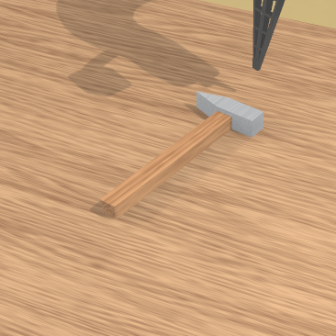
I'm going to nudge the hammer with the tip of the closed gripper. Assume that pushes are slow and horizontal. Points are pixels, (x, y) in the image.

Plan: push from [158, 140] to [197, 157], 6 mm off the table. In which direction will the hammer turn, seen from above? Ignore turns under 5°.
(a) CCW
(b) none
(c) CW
a
